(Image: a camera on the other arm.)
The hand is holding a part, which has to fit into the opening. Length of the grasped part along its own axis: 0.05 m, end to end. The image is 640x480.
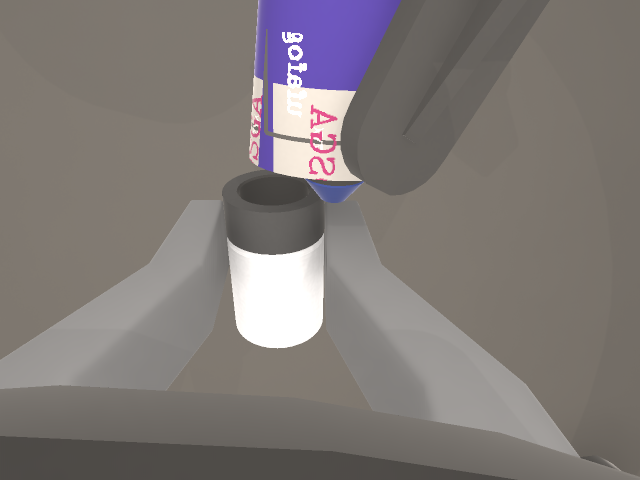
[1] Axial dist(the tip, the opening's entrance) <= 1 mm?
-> Yes

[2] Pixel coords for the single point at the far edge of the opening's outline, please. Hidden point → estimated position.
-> [275, 175]

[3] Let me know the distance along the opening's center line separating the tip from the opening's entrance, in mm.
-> 0.2

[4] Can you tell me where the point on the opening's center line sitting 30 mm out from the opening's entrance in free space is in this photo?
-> [265, 2]

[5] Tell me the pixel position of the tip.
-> [333, 197]

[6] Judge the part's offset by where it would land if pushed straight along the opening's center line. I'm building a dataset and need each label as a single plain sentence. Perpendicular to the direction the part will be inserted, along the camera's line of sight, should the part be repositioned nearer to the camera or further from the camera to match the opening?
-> It should be repositioned further from the camera.

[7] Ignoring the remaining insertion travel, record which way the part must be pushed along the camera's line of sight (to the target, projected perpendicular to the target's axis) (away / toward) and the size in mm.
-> Away, 4.0 mm

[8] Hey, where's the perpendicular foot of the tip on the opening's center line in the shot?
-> [273, 187]

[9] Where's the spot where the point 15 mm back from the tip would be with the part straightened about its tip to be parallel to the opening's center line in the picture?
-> [335, 110]

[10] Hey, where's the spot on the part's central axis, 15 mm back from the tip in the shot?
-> [338, 110]

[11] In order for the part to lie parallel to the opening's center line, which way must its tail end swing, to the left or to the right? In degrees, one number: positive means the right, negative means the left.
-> -2

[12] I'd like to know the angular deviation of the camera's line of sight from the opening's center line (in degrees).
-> 65

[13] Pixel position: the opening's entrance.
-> [273, 188]

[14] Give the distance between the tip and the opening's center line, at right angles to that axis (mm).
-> 11.2

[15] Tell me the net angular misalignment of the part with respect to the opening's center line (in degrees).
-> 2
